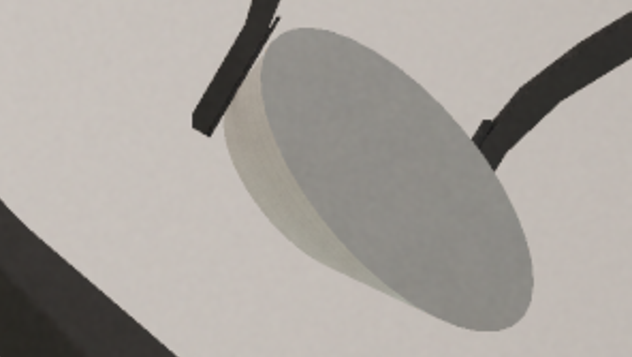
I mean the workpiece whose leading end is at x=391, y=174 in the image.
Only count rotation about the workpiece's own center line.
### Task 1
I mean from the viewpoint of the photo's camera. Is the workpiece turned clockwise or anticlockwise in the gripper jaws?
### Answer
Clockwise
